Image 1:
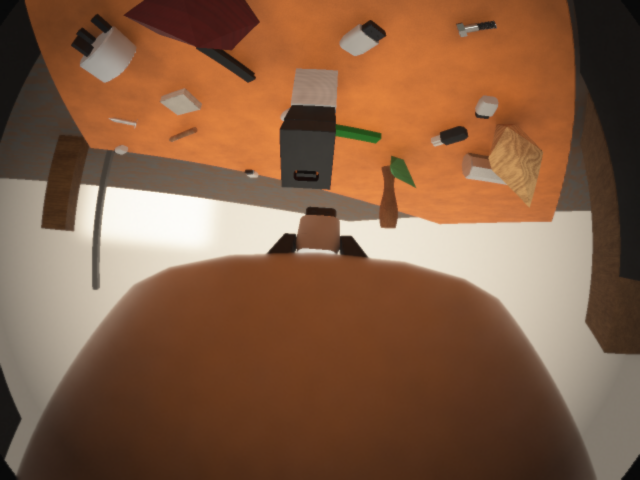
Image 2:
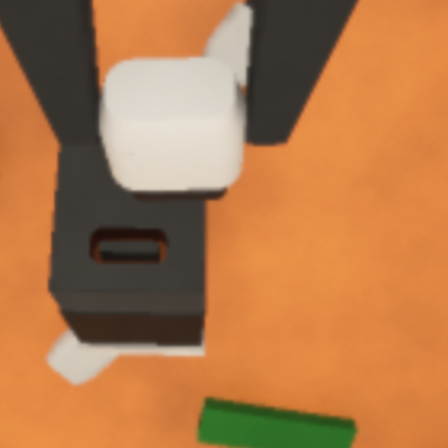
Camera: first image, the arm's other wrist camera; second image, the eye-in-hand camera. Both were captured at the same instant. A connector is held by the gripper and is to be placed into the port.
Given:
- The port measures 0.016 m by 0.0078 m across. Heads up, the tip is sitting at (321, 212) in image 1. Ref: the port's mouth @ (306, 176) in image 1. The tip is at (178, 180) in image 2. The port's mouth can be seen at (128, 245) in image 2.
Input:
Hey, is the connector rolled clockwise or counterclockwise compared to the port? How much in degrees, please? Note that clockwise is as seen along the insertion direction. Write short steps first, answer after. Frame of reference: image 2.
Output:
Across its tip, its midline runs from (130, 181) to (227, 179)
Matched to the port, that would run from (130, 180) to (227, 180)
So it's rolled about 1° counterclockwise
Answer: counterclockwise, 1°

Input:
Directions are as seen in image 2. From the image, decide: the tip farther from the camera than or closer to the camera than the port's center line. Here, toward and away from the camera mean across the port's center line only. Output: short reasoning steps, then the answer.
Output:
Image 2: tip at (178, 180), port at (128, 245)
Image 1: tip at (321, 212), port at (306, 176)
Let g be the gap along the axis, d the offset away from image 2's camera, and s the offset to the right in image 2
s ≈ 10.4 mm
In image 2 it looks 8.7 mm out along the axis: 0.32 g + 0.94 d - 0.1 s = 8.7
In image 1 it looks 17.5 mm out along the axis: 0.52 g - 0.83 d - 0.21 s = 17.5
Solving: g = 35.2 mm, d = -1.6 mm
Answer: closer

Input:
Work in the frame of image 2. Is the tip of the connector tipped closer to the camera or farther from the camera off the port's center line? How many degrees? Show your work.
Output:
If it were straight, the connector would be seen about 23° from end-on
It's seen about 24° from end-on
Its rear end leans 24 - 23 = 1° farther from the camera, so its tip points closer to the camera
Answer: closer, 1°
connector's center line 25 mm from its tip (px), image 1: (317, 248)
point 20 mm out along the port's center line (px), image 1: (303, 194)
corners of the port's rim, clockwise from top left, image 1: (293, 170), (319, 171), (318, 181), (293, 180)
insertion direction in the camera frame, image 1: [0.04, -0.72, 0.69]
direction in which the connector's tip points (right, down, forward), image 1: [0.07, -0.71, 0.70]
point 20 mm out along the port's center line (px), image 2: (120, 211)
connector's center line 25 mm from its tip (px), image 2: (171, 105)
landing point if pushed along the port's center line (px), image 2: (179, 247)
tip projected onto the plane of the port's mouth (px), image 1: (322, 177)
